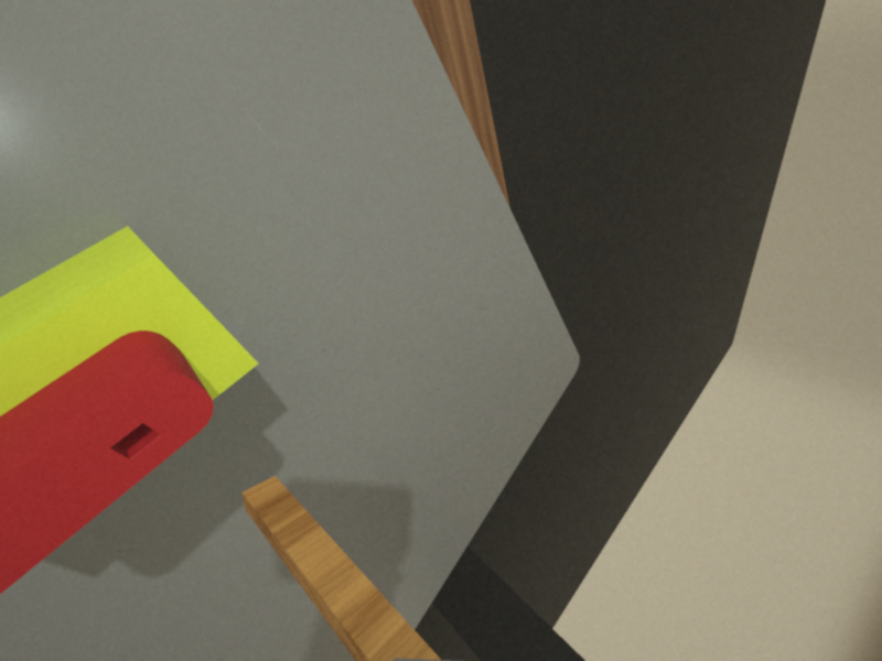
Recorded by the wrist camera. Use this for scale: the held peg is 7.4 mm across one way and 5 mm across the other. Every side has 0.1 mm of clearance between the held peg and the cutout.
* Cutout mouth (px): (136, 441)
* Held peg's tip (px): (260, 492)
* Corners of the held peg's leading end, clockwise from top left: (241, 492), (275, 475), (277, 492), (245, 510)
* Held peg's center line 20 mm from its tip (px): (304, 547)
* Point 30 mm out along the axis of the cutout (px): (163, 528)
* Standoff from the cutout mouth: 0.0234 m
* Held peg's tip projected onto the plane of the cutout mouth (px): (228, 439)
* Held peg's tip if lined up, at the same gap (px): (156, 505)
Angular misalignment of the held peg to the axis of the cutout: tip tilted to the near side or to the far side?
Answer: Far side
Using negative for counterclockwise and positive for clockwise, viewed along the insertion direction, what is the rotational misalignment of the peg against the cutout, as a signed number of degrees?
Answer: +29°
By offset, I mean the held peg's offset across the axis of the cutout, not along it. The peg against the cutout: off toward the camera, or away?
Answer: away
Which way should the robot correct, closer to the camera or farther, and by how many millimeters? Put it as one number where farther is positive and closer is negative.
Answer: -10.9 mm
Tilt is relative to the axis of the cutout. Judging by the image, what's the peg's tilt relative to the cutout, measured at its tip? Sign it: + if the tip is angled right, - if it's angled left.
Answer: -4°
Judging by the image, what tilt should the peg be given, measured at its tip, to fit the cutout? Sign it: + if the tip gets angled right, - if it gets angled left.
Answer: 4°
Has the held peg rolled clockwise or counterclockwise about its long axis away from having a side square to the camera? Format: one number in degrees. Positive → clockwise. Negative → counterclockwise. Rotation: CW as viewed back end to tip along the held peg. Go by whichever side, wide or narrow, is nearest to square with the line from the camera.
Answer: 19
